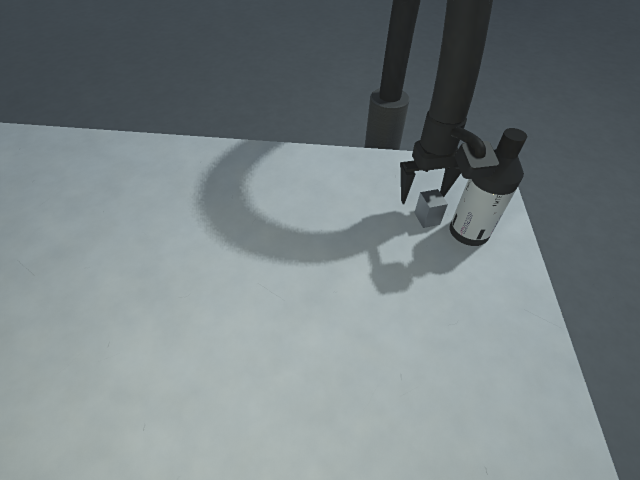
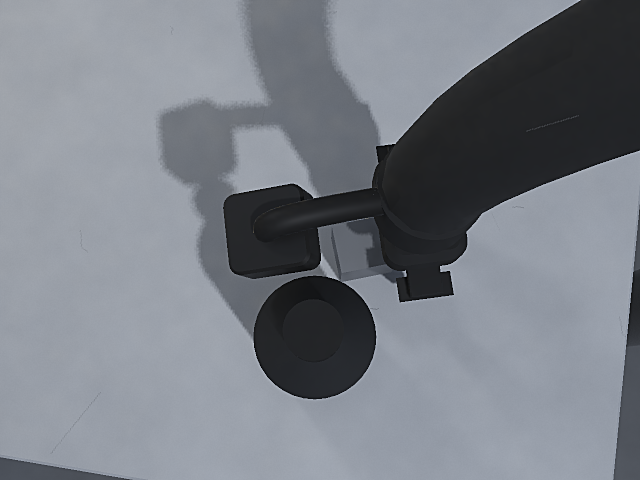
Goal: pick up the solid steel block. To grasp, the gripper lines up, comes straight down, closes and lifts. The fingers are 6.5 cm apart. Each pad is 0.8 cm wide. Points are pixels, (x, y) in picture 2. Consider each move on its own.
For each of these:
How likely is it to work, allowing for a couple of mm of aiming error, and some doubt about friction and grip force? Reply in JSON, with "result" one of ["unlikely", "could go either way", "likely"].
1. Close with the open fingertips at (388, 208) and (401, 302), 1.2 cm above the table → {"result": "likely"}
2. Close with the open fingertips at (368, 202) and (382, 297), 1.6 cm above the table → {"result": "likely"}
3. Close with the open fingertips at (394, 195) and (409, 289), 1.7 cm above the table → {"result": "unlikely"}
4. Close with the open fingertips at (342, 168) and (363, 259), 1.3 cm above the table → {"result": "unlikely"}
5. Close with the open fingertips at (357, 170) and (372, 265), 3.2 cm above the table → {"result": "unlikely"}
